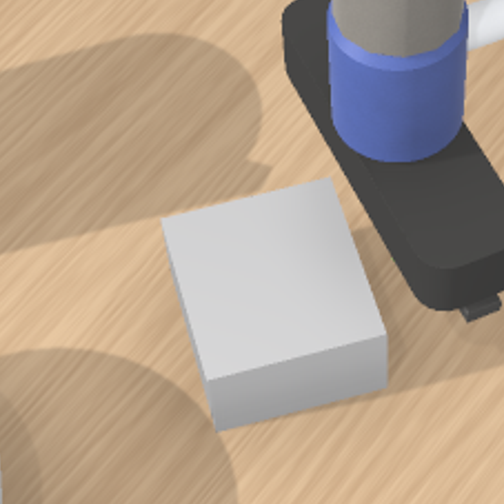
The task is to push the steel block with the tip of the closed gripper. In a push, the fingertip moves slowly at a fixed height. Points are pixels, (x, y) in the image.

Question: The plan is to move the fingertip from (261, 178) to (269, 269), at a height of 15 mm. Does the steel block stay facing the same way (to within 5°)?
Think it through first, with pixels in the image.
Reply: In the image, it goes mostly down.
The center of mass is at (274, 303). Projected to the push's height, it's at (274, 308).
The push's line passes through the center of mass.
Pushing down, through the center of mass, slides it with almost no turn.
Answer: Yes
